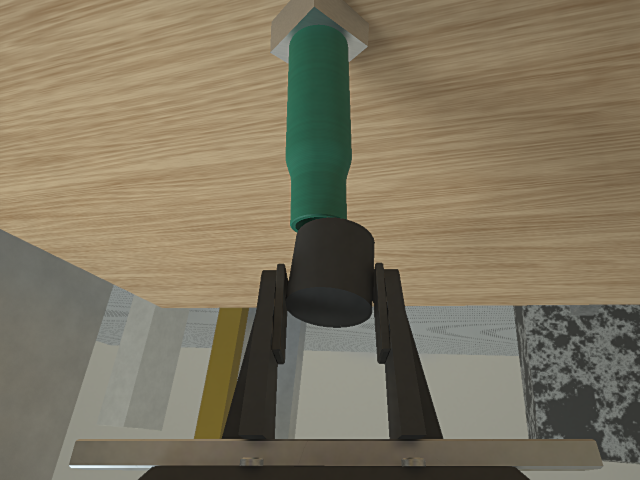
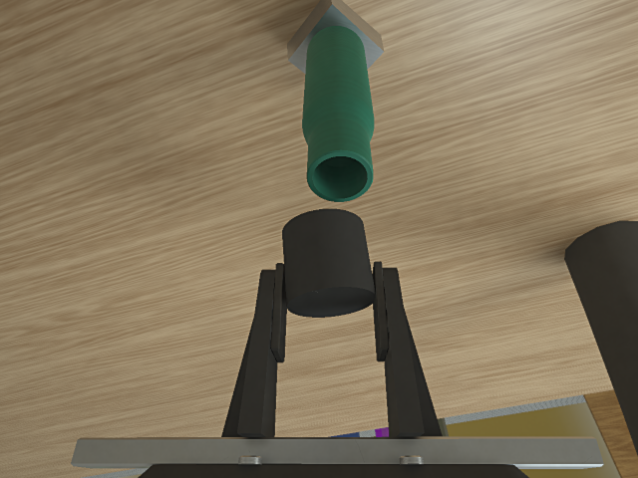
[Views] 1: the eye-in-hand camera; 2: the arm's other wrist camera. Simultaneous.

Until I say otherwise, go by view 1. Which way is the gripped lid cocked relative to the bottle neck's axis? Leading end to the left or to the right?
right

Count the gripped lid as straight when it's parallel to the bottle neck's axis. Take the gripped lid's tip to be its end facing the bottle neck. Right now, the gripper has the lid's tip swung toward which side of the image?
Right

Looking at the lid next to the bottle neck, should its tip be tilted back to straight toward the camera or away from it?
Its tip should be tilted back toward the camera.

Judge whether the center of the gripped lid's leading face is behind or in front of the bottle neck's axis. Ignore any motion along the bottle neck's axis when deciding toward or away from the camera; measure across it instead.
in front

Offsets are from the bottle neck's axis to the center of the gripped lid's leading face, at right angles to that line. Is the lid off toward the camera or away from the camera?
toward the camera
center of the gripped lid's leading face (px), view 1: (335, 241)
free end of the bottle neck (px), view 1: (318, 226)
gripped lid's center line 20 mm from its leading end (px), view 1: (329, 297)
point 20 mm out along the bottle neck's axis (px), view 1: (318, 281)
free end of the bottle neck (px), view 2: (340, 178)
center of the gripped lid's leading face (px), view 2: (322, 229)
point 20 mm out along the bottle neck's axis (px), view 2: (341, 226)
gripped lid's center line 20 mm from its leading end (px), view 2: (330, 291)
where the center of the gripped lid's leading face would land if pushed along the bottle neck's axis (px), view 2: (322, 206)
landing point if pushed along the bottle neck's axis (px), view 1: (334, 212)

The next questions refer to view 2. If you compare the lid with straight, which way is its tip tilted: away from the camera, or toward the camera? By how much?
Toward the camera, 14 degrees

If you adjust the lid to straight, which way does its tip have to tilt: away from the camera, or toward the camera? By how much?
Away from the camera, 14 degrees

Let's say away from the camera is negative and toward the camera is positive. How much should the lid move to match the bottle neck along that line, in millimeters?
+11.6 mm

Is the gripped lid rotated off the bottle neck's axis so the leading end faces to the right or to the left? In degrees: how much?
left, 6 deg

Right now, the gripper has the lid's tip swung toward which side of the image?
Left
